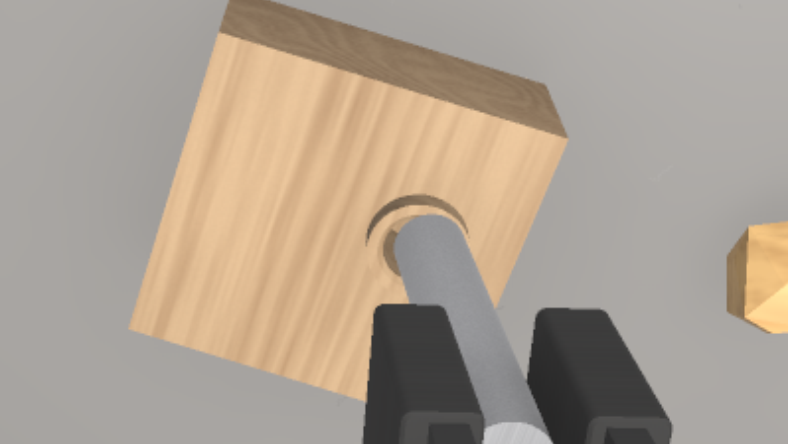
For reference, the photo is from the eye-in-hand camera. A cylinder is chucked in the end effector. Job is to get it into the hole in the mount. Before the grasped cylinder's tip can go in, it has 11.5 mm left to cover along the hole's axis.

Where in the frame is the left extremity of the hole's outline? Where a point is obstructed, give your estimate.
x=383, y=255
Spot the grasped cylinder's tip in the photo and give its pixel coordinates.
x=429, y=246
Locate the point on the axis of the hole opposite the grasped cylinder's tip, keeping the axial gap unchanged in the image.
x=421, y=279
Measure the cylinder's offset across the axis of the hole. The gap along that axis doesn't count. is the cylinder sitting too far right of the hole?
yes
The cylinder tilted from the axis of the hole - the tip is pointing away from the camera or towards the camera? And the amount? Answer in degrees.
1.2 degrees towards
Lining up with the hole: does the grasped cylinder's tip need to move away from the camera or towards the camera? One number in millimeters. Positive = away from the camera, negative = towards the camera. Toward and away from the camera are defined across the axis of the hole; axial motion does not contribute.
6
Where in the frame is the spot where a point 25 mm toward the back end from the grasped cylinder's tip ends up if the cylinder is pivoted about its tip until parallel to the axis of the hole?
x=437, y=311
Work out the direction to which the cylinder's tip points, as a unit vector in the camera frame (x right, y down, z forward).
[0.02, -0.40, 0.92]
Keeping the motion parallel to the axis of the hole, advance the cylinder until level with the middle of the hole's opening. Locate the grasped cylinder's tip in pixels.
x=426, y=220
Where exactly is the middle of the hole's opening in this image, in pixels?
x=418, y=252
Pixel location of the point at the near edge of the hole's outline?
x=414, y=220
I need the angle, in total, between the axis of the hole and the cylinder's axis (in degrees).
5.7
